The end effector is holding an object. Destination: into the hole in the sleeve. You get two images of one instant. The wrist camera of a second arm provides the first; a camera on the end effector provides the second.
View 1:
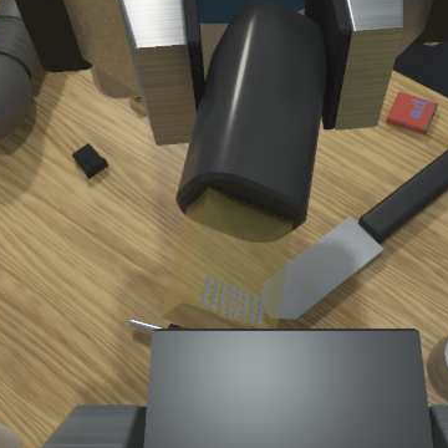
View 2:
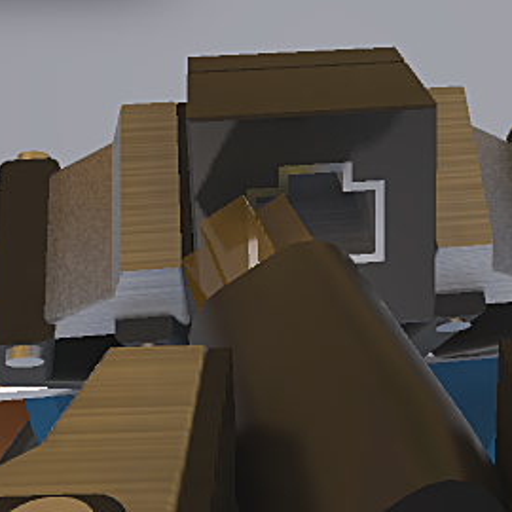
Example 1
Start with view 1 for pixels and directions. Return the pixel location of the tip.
(217,327)

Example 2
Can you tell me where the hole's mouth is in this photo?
(280,364)

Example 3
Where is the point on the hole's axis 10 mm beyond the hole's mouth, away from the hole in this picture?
(279,280)

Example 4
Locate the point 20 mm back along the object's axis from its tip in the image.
(246,179)

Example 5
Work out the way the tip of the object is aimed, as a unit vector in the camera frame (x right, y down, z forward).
[-0.16, 0.88, -0.45]

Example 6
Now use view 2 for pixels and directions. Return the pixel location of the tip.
(248,250)

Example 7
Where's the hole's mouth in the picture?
(316,225)

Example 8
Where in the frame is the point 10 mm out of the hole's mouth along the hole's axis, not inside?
(328,271)

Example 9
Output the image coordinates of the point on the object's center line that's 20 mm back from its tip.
(302,358)

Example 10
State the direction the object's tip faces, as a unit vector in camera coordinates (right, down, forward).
[-0.28, -0.26, 0.92]

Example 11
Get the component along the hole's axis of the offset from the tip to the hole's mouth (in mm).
4.2

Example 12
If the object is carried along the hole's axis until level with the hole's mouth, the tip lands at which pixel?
(246,232)

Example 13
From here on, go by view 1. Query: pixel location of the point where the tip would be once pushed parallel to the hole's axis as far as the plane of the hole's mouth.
(216,363)

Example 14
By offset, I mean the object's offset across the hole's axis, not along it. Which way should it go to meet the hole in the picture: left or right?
Right

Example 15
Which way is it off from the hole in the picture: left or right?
Left

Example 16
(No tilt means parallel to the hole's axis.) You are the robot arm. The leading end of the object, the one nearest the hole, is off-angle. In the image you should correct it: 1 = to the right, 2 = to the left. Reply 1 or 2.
1

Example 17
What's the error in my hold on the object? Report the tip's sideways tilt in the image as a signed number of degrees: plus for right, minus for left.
-9.2°

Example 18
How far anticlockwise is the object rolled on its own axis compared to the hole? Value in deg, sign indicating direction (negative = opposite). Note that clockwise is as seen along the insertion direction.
28.2

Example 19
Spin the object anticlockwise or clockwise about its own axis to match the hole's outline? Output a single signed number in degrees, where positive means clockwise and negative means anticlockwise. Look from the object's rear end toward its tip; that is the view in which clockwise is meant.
28.2
